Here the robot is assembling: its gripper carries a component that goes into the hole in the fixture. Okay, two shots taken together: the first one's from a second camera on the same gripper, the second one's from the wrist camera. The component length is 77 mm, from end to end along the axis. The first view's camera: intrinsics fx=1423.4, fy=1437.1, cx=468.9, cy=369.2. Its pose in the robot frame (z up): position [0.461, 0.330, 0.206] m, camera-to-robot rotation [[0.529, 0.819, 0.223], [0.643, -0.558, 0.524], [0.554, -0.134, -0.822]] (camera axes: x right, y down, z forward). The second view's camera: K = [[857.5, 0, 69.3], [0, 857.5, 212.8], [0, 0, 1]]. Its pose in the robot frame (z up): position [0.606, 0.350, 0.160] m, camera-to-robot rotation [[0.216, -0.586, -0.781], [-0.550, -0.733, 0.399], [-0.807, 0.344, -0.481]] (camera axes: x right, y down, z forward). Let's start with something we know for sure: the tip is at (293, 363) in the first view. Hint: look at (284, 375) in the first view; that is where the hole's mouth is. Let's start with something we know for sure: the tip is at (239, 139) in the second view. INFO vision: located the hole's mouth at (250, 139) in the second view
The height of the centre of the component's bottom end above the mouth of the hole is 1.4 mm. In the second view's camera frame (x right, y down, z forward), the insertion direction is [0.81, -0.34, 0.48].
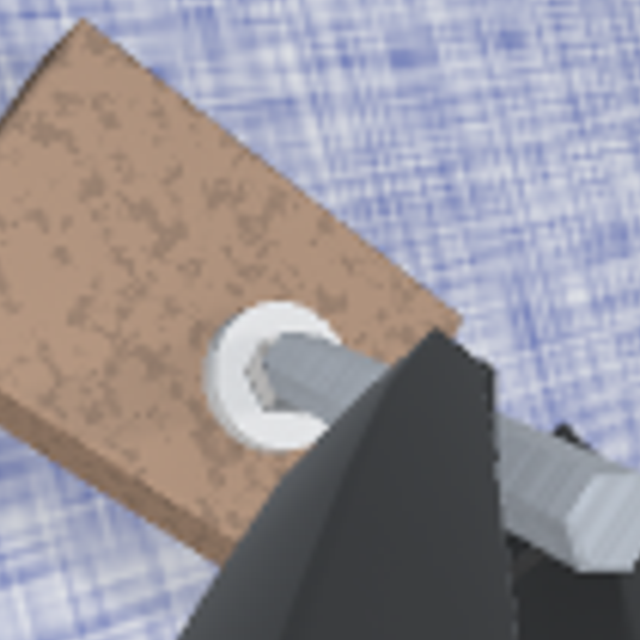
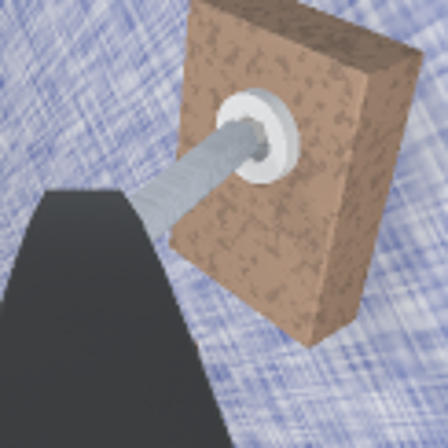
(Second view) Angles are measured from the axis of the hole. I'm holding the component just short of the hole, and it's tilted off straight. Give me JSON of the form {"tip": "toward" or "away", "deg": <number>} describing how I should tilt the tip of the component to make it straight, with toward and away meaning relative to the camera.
{"tip": "toward", "deg": 16.4}

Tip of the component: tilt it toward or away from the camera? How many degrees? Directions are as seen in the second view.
Toward, 16.4°

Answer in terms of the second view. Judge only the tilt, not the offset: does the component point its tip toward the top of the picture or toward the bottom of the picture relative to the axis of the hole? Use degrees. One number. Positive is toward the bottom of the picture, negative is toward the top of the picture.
-9.4

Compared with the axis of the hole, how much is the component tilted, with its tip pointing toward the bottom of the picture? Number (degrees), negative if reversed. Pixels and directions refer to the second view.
-9.4

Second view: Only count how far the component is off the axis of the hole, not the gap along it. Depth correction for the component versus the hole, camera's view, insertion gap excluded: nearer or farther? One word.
nearer

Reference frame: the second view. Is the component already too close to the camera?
No
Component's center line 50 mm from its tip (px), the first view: (465, 449)
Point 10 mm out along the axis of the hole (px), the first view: (320, 364)
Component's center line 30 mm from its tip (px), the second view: (165, 201)
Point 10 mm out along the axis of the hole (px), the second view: (213, 155)
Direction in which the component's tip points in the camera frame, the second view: [0.58, -0.42, 0.70]
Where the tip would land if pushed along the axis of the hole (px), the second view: (244, 137)
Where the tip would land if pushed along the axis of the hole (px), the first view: (288, 365)

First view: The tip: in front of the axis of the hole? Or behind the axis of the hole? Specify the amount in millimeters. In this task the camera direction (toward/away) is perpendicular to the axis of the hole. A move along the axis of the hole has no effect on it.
Behind, 1.0 mm

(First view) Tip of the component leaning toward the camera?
No

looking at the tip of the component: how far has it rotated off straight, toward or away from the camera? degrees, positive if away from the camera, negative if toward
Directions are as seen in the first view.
+11.9°
